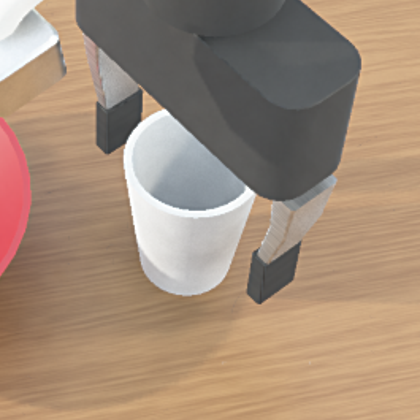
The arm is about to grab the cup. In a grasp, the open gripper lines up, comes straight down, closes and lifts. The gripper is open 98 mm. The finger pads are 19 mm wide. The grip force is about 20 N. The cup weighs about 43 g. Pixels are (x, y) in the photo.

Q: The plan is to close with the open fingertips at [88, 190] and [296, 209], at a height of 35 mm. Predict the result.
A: It's held firmly, and lifts cleanly.
